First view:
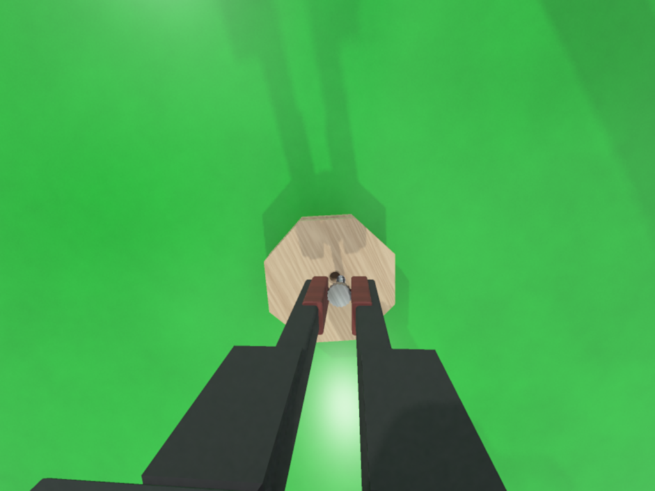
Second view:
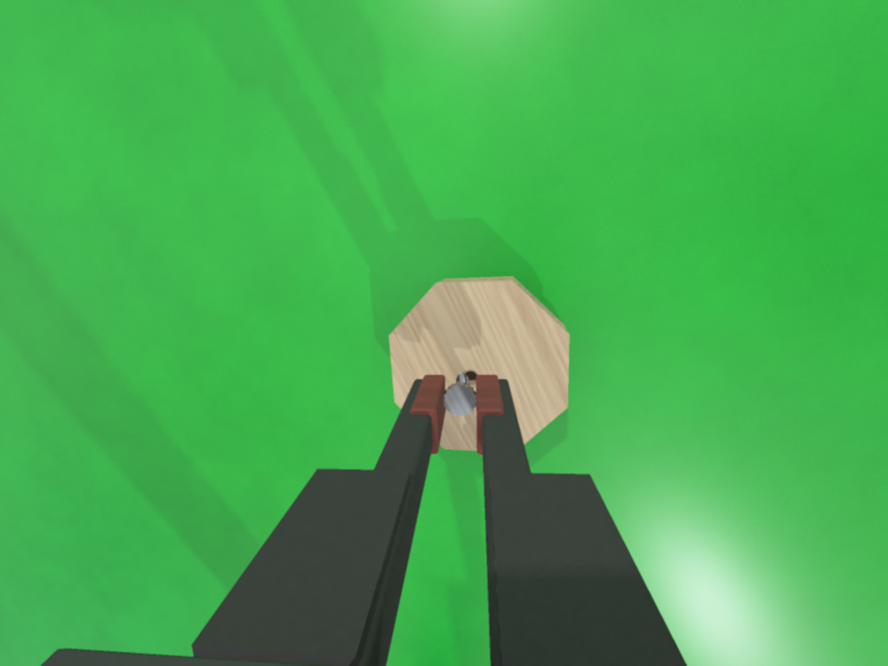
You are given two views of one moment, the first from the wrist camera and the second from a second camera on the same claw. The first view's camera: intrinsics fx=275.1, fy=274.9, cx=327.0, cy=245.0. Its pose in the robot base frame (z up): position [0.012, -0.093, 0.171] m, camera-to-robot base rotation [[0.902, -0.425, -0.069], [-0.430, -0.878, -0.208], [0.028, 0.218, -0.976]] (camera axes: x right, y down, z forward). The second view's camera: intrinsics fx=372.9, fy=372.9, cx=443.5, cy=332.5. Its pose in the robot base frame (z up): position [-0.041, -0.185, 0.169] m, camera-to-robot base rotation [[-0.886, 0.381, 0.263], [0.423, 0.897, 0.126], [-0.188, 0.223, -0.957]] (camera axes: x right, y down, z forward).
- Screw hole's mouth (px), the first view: (335, 277)
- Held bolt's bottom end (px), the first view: (341, 279)
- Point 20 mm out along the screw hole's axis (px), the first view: (337, 290)
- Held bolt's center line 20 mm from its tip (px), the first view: (339, 292)
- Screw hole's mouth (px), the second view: (470, 378)
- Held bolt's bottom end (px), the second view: (462, 378)
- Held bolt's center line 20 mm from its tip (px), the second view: (460, 397)
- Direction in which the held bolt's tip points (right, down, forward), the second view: [0.08, -0.22, 0.97]
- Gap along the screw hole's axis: 1.7 mm
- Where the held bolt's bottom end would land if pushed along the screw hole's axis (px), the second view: (462, 377)
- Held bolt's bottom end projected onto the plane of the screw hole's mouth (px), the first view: (340, 278)
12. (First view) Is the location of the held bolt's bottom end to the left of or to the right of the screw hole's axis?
Right
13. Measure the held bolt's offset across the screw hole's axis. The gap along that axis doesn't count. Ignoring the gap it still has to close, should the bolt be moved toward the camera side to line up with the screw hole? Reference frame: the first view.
Yes
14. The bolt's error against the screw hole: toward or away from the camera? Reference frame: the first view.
Away
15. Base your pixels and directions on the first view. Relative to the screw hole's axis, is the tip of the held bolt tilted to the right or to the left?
Right
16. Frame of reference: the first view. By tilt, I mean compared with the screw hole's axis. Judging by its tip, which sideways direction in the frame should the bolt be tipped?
Left
